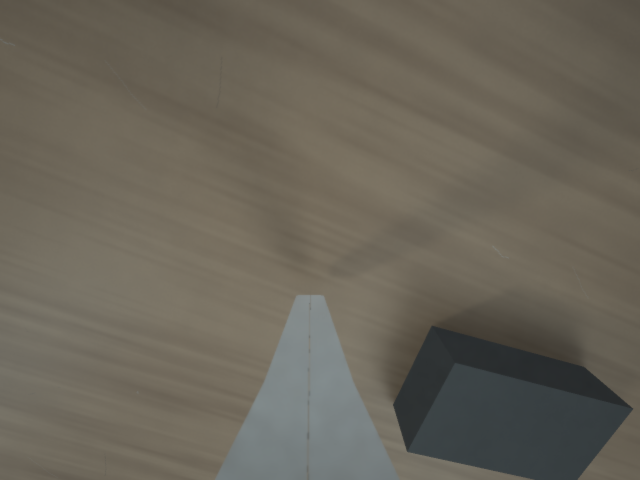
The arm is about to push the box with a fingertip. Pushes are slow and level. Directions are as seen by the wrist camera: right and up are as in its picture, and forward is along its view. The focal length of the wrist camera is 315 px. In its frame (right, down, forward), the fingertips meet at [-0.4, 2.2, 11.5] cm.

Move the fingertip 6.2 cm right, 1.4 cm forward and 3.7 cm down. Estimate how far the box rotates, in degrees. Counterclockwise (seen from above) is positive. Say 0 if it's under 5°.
0
